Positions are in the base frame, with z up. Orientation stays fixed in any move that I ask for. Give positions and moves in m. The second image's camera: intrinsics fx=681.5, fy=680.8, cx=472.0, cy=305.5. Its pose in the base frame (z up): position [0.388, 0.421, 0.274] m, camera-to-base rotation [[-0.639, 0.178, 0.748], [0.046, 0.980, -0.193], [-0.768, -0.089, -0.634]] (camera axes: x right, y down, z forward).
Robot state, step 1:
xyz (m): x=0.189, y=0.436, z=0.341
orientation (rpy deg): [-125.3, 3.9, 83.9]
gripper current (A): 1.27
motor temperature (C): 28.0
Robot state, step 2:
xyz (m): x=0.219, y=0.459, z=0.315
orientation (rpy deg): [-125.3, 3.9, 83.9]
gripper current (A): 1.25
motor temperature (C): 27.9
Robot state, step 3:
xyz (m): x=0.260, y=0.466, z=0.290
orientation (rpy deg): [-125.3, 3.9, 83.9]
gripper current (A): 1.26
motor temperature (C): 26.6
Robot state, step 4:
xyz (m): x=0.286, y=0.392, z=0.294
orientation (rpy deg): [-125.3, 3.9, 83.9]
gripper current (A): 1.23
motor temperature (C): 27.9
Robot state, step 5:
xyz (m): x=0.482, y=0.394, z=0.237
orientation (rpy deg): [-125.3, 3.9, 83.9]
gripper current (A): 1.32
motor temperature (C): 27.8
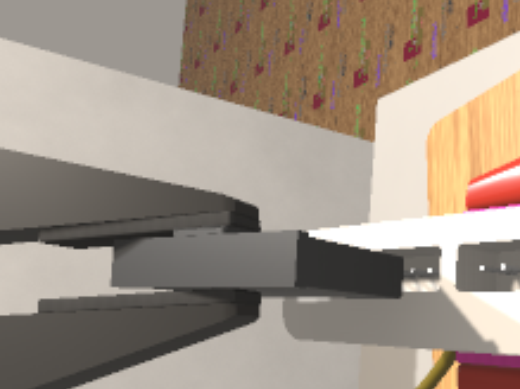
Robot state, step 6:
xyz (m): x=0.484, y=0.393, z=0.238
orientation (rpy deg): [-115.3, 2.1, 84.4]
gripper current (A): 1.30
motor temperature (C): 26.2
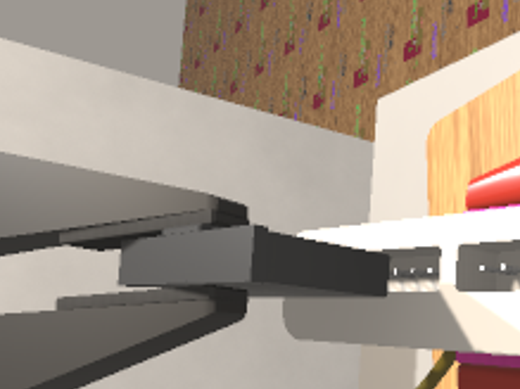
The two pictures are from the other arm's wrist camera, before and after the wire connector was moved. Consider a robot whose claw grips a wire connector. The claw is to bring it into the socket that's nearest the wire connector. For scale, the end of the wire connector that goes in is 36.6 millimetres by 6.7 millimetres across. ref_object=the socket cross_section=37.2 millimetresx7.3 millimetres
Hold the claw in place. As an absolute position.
x=0.484, y=0.393, z=0.238
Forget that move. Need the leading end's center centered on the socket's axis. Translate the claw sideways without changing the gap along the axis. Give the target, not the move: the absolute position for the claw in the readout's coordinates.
x=0.481, y=0.392, z=0.238
